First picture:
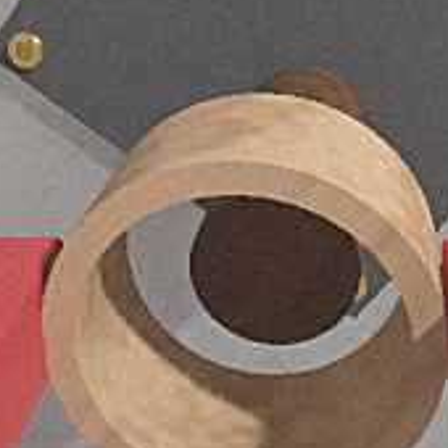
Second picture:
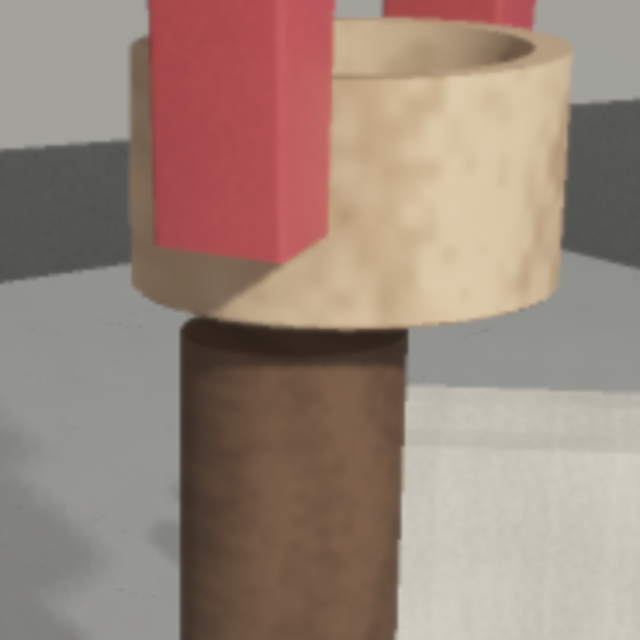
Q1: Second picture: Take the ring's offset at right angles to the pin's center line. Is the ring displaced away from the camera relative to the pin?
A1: No

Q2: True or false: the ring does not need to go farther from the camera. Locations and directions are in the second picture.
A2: False

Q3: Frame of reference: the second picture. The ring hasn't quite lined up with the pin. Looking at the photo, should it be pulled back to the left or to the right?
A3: It should be pulled back to the left.

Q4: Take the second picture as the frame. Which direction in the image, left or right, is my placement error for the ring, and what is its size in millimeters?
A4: Right, 4 mm
